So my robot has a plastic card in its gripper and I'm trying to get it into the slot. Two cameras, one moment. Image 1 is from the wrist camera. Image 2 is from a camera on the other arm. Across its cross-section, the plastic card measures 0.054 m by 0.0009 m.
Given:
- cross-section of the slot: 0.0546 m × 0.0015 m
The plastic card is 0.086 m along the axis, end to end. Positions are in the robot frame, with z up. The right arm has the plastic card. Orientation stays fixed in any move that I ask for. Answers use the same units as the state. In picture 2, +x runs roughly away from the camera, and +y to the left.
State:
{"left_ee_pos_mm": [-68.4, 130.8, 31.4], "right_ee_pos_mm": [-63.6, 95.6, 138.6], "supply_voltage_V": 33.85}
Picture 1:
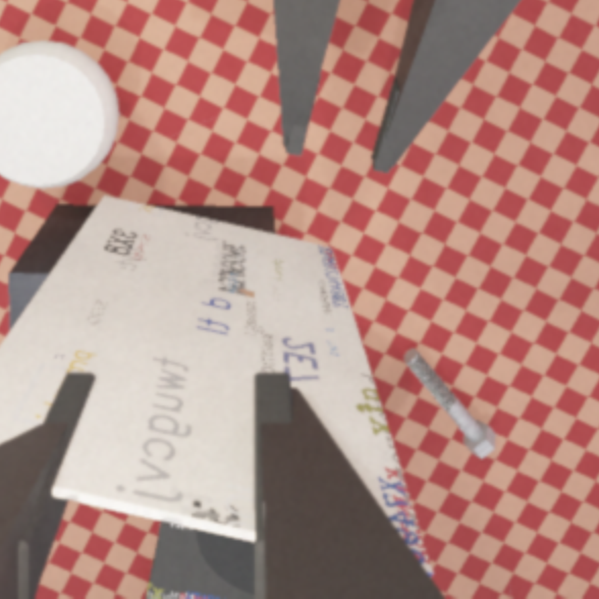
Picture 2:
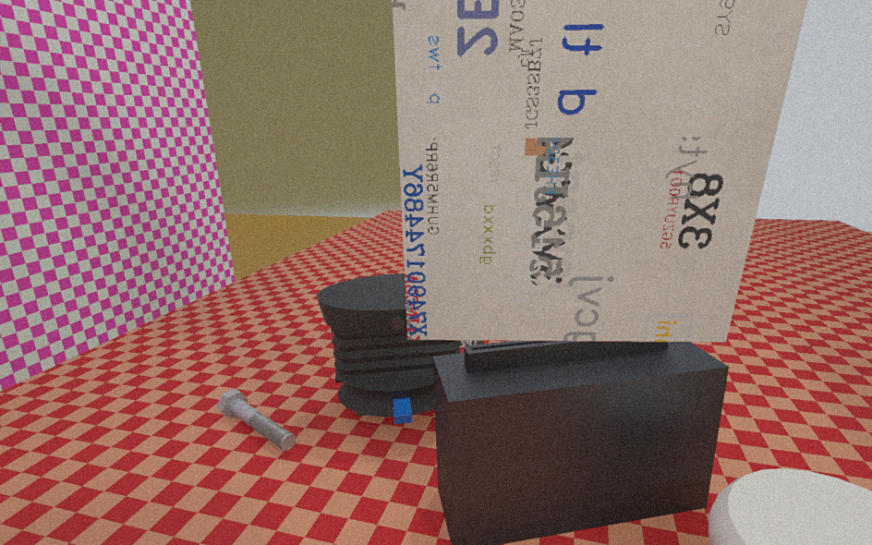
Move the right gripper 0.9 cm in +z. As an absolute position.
[-63.6, 95.6, 147.6]
